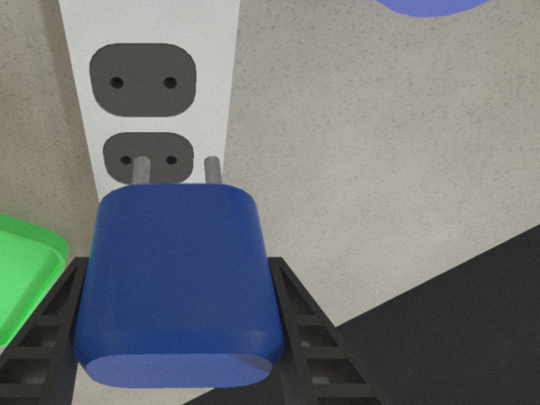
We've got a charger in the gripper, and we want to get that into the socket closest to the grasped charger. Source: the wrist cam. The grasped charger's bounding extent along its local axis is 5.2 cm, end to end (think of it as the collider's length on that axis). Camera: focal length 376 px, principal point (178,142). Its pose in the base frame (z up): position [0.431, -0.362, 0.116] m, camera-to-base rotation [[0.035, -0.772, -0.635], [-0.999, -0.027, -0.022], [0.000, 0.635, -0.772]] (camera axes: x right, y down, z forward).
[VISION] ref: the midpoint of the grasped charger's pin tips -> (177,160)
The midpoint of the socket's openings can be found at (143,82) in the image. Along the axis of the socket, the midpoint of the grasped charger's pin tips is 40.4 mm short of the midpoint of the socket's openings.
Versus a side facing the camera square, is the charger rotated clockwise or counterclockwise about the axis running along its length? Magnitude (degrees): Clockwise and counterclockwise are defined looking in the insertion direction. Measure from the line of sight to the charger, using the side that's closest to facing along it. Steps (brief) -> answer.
Across its leading end, its midline runs from (134,160) to (219,160)
Square to the camera, that would run from (134,160) to (219,160)
So it's rolled about 0°
Answer: 0°
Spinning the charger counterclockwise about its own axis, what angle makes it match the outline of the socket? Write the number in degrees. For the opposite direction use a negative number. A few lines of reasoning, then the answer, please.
Across its leading end, its midline runs from (134,160) to (219,160)
Matched to the socket, that would run from (134,160) to (219,160)
So it's rolled about 0°
Answer: 0
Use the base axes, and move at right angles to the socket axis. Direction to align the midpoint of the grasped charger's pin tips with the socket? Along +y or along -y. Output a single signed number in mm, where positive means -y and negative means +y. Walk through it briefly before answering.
Move right ≈ -12.1 mm, along [-0.06, -1.00, 0.00]
Move to the far side ≈ 0.5 mm, along [-1.00, 0.06, 0.00]
y: -12.1 × -1.0 + 0.5 × 0.06 = 12.1 mm
Answer: -12.1
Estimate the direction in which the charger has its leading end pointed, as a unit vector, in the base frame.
[0.06, 0.01, -1.00]
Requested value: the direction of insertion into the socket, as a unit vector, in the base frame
[0.00, 0.00, -1.00]
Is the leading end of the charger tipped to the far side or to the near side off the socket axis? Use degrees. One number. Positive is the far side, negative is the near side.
-3
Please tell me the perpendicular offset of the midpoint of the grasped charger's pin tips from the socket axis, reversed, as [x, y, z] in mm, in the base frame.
[0.2, 12.1, 0.0]
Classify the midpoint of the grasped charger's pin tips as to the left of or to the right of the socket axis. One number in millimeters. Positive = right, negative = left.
12.1
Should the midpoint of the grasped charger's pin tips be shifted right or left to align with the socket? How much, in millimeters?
12.1 mm left
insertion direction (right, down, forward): [0.00, -0.64, 0.77]
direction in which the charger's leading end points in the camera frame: [-0.01, -0.68, 0.74]
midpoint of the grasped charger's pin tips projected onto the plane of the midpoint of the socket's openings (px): (177,84)
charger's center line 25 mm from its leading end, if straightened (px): (176,235)
